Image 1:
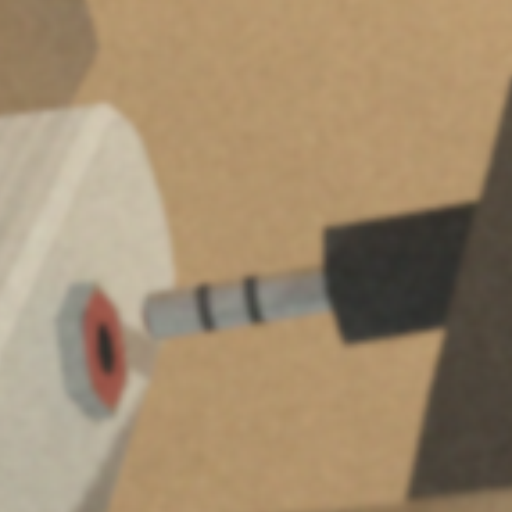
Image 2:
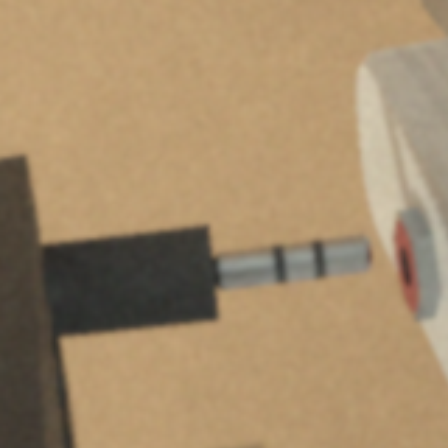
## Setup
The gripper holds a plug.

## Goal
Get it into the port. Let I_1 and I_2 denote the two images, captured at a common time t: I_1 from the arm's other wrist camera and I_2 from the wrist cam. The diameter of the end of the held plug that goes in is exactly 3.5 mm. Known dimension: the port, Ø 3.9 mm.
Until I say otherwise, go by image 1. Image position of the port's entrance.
x=105, y=349

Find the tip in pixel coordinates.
x=146, y=317

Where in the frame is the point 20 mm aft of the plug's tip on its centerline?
x=418, y=272

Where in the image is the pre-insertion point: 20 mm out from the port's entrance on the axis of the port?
x=380, y=318

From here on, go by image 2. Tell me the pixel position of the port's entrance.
x=406, y=266

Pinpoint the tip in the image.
x=370, y=252

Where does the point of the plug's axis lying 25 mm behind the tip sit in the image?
x=91, y=286

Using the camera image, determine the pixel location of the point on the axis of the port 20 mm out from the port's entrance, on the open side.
x=179, y=307

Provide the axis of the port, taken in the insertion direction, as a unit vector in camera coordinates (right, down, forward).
[0.99, -0.16, -0.05]

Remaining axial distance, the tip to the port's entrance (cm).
0.24 cm

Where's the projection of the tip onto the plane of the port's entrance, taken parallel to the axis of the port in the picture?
x=396, y=247

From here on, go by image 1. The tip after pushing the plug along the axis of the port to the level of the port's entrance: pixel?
x=115, y=320

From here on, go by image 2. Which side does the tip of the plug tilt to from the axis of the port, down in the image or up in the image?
down

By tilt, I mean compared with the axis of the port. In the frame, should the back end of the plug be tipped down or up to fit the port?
down

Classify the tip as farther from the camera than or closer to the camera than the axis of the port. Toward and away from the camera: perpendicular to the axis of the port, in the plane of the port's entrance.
farther

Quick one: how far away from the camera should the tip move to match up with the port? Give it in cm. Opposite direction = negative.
-0.30

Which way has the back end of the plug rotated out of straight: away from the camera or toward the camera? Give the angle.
Away from the camera, 4°

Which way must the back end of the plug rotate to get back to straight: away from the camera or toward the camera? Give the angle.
Toward the camera, 4°
